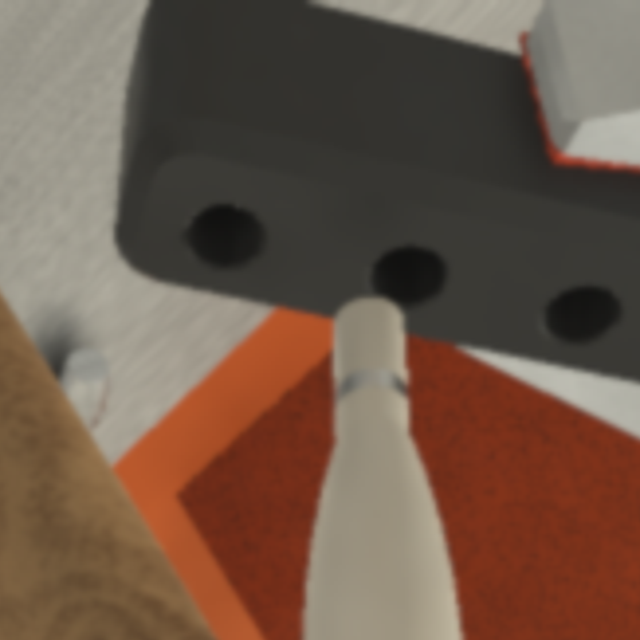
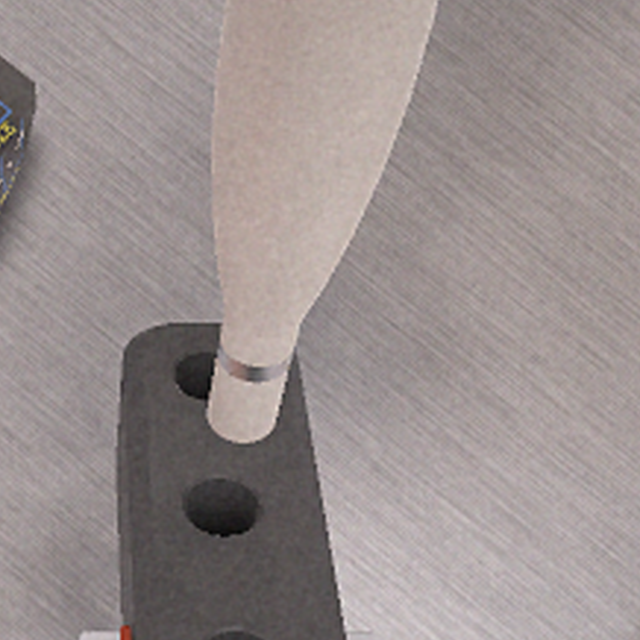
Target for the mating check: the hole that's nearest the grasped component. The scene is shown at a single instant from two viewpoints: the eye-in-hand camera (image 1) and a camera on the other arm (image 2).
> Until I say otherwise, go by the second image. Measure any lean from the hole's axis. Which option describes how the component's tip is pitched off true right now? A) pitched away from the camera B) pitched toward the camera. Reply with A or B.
A
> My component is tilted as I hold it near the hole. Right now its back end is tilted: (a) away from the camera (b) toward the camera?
b
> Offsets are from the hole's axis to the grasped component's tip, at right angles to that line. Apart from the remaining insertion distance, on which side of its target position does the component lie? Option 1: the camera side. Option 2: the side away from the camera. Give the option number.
2
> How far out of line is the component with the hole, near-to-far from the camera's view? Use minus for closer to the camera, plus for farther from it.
+3.8 mm
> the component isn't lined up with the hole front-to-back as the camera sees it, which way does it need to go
forward, toward the camera
